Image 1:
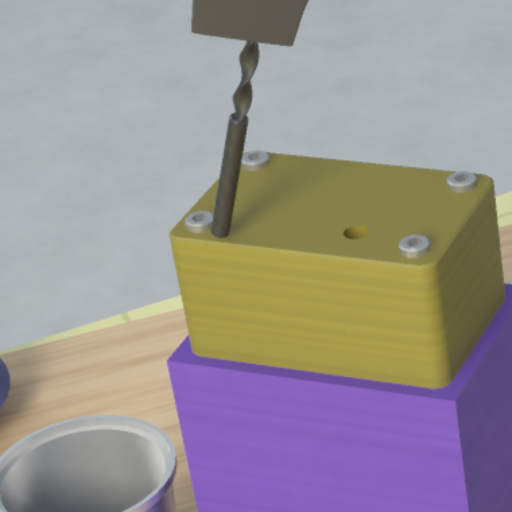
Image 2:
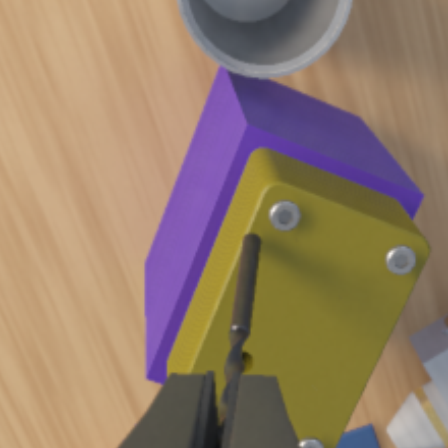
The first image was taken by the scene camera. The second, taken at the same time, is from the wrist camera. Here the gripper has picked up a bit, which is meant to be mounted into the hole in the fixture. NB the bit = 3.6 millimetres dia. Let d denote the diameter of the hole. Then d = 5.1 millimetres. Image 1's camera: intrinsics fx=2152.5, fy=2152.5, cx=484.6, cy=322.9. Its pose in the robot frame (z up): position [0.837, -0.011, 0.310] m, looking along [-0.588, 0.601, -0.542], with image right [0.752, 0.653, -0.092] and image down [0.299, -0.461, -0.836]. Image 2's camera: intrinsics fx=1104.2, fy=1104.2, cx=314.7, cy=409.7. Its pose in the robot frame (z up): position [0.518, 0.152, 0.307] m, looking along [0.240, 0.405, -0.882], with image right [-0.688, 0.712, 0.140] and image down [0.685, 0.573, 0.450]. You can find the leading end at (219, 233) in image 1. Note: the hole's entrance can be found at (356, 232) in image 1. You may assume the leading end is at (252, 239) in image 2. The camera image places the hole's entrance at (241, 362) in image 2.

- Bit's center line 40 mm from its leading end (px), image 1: (248, 63)
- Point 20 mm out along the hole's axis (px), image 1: (343, 138)
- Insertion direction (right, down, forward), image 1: [0.09, 0.84, 0.54]
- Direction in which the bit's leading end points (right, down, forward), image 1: [-0.21, 0.73, 0.65]
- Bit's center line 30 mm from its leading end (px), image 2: (238, 342)
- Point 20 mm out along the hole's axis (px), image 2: (250, 407)
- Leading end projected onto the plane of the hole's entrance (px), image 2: (251, 237)
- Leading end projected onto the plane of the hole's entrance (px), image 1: (221, 239)

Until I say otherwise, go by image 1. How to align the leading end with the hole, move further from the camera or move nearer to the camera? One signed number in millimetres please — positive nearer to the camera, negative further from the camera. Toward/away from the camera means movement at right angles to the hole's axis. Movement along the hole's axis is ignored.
5.5

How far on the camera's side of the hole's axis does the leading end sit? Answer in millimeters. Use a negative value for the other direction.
-5.5

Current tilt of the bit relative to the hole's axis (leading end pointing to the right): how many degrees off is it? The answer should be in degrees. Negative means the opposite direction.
-15

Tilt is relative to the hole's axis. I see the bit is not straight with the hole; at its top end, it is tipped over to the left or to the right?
It is tipped to the right.

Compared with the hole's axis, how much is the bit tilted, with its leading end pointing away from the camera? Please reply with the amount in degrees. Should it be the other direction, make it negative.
12

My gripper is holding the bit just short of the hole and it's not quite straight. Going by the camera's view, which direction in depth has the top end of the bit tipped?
Toward the camera
